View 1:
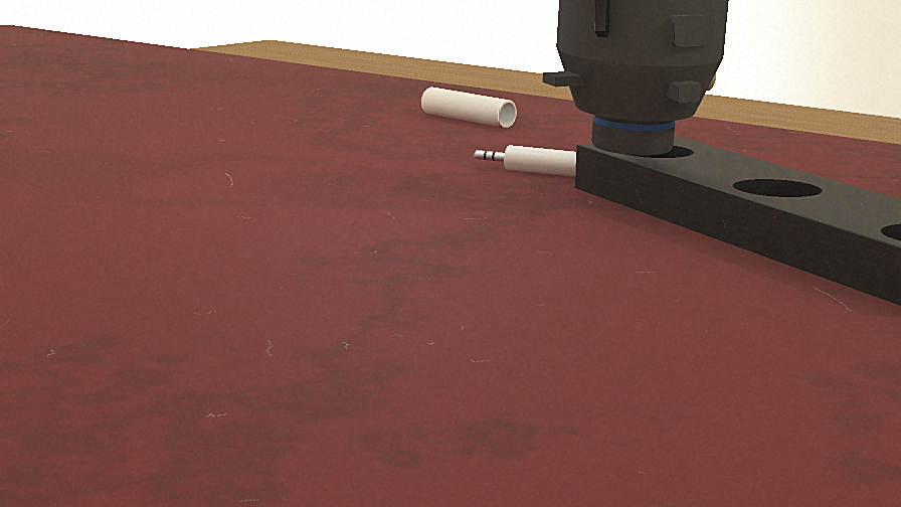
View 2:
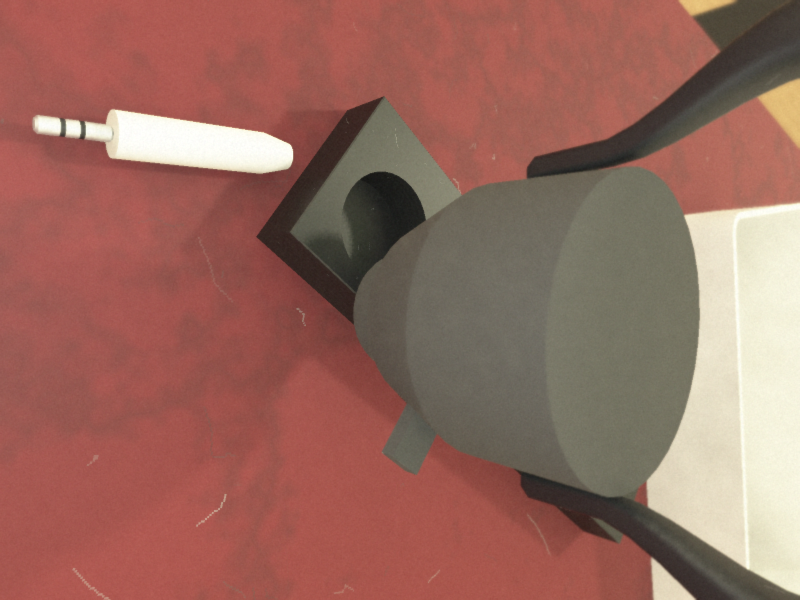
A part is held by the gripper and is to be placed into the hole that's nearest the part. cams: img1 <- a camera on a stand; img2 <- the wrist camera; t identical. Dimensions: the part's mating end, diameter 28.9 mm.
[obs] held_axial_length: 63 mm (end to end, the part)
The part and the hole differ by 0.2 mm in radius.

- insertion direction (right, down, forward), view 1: [-0.02, 0.97, 0.24]
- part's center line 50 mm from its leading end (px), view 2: (571, 326)
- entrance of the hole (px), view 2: (386, 227)
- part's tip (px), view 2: (395, 311)
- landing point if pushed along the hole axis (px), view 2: (383, 310)
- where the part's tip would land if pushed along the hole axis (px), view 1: (631, 159)
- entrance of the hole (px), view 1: (653, 150)
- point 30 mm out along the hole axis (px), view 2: (472, 217)
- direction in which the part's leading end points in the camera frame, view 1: [-0.05, 0.96, 0.28]

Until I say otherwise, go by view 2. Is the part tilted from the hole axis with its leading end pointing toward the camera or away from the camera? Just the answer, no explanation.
toward

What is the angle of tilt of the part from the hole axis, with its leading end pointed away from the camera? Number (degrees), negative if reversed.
-2
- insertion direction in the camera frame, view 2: [-0.65, -0.02, 0.76]

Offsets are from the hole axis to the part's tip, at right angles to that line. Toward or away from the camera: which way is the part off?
Toward the camera

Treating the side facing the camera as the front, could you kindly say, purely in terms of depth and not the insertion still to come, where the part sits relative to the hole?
In front of it
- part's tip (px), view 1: (632, 146)

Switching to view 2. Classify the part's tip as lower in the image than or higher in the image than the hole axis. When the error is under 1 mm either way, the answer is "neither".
lower

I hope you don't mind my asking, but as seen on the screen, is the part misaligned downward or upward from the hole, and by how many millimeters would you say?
Downward, 21.6 mm

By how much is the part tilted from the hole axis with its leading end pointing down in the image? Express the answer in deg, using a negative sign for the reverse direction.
-2
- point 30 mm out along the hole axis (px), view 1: (658, 68)

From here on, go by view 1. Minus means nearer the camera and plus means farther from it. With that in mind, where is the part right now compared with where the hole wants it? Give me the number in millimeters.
-20.2 mm
